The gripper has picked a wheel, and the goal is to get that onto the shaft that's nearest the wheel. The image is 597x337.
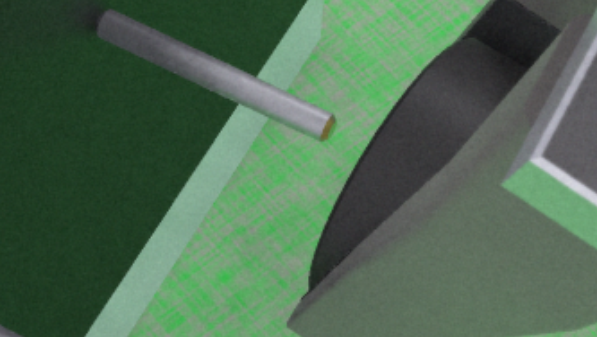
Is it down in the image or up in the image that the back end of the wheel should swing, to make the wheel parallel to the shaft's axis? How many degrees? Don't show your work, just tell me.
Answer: 6° up
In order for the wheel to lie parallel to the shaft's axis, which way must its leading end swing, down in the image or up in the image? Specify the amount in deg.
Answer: 6° down
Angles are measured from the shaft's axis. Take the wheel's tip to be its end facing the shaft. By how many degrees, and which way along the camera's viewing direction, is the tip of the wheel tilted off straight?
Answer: 4° away from the camera
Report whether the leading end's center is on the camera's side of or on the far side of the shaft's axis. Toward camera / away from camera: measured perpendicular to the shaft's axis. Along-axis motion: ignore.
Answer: Far side
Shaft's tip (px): (332,130)
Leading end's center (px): (392,171)
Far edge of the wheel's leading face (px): (419,184)
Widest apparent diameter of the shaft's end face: 20 px
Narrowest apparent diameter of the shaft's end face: 4 px
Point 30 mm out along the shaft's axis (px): (519,218)
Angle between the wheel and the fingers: 73°
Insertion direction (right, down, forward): [-0.88, -0.43, 0.18]
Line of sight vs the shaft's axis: 78°
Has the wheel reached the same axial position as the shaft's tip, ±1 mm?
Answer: No
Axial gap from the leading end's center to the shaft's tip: 10.2 mm
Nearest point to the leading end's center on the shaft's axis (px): (394,159)
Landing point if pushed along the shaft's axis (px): (331,142)
